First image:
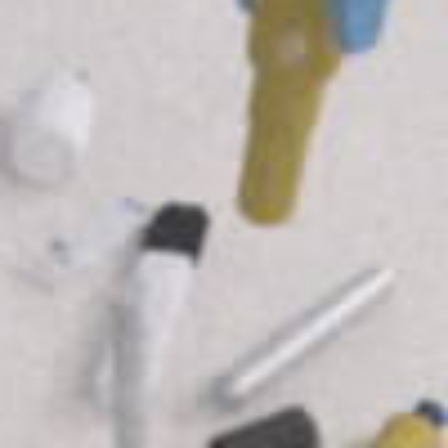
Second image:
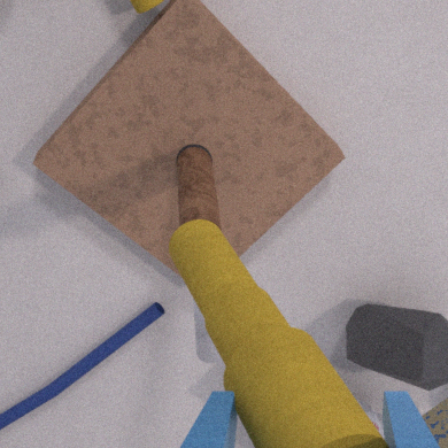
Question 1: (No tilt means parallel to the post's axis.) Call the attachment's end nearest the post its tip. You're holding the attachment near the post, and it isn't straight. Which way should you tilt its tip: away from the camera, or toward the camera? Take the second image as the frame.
away
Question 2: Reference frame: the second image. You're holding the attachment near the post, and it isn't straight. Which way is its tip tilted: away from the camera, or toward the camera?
toward
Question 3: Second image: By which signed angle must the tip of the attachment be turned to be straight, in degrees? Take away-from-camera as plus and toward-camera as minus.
+4°
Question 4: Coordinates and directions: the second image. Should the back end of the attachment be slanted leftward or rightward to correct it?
It should be slanted leftward.
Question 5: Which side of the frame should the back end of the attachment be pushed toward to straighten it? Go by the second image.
Left
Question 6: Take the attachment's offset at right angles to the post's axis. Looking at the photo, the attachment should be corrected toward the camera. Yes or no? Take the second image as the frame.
No
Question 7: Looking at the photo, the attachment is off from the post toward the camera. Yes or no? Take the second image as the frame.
Yes
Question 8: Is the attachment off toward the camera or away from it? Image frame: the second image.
toward
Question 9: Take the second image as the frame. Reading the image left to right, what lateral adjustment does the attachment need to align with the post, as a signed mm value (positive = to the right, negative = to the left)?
+1 mm
